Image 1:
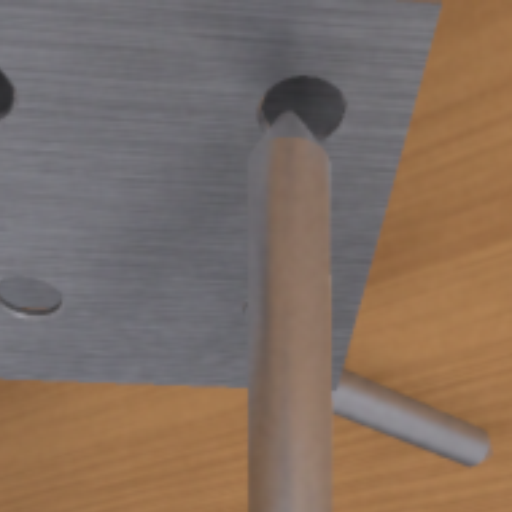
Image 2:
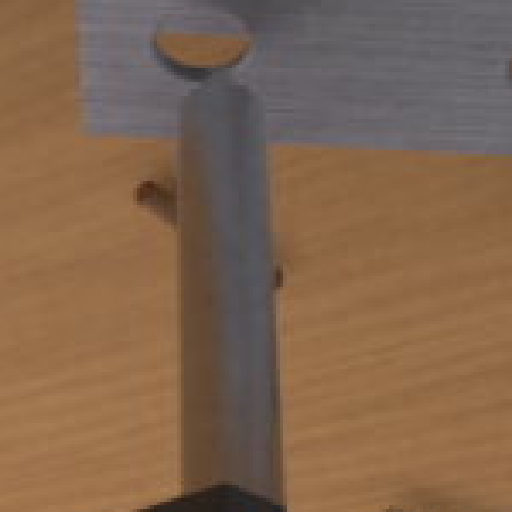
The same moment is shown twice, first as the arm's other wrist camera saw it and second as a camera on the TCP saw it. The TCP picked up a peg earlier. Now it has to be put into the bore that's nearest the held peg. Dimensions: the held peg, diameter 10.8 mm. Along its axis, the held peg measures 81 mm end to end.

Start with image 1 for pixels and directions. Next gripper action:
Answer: Tilt the peg's tail end 8° closer to the camera, pivoting on its tip. Move the peg 2 mm right and 2 mm farther from the camera. Then guide it straight in.
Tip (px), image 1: [288, 118]
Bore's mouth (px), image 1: [302, 114]
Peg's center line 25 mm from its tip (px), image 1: [289, 297]
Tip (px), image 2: [219, 78]
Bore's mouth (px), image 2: [202, 46]
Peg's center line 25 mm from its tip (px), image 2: [225, 242]
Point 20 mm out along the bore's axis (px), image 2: [204, 192]
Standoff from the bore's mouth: 3 mm
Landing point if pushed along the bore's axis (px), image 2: [219, 59]
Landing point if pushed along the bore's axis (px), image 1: [288, 101]
